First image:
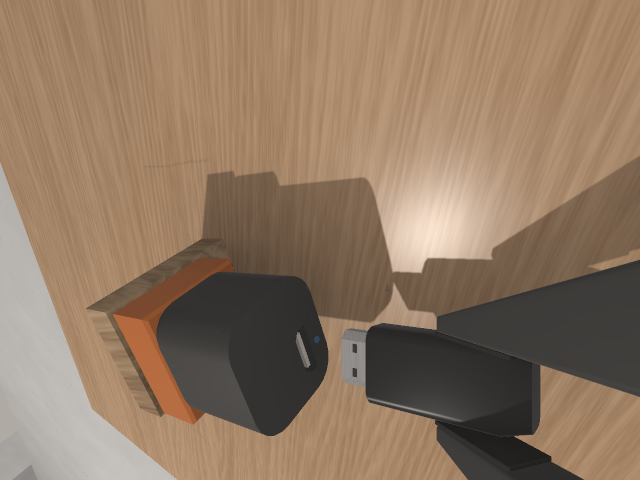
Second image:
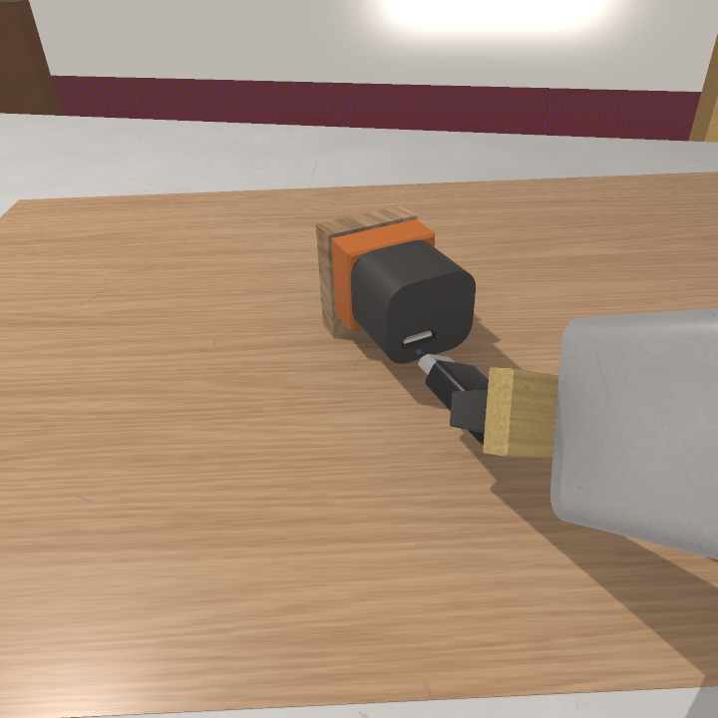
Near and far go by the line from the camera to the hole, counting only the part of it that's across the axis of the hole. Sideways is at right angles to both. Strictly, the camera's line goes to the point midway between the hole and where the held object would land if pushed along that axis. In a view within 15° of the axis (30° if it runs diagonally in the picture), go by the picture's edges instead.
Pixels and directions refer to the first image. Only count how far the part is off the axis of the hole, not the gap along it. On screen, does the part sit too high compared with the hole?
Yes
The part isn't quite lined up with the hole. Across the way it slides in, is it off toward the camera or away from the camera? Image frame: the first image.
away
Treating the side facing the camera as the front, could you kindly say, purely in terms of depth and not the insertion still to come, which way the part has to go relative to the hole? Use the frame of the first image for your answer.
Toward the front
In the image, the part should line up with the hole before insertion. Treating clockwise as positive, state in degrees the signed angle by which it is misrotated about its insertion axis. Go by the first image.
+26°
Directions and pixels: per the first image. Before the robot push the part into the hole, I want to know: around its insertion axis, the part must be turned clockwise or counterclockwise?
Counterclockwise
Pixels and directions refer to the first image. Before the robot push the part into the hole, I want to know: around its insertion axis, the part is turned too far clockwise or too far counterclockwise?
Too far clockwise
